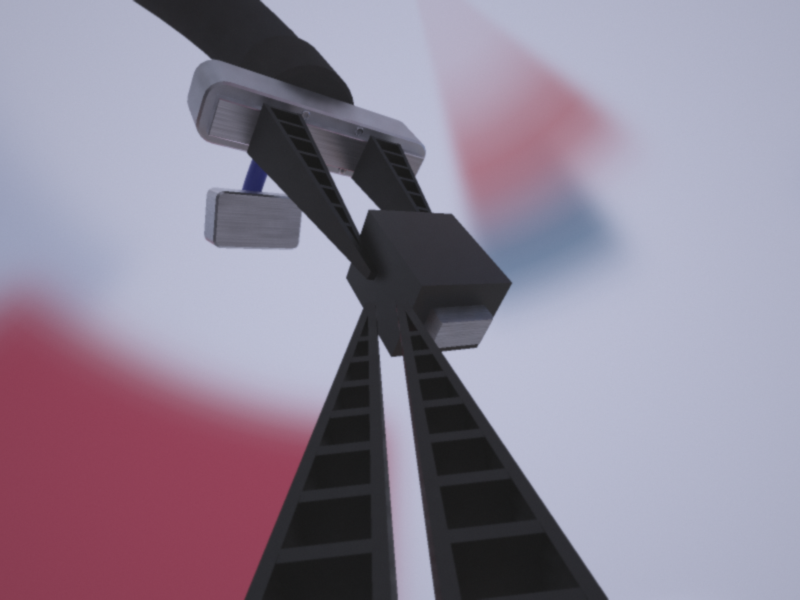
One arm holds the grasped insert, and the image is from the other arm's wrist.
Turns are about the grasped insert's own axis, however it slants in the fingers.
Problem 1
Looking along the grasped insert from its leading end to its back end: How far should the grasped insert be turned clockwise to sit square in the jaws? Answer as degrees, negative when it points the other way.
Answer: 8

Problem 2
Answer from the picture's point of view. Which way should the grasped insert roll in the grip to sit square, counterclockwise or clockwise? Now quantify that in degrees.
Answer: Clockwise, 8°
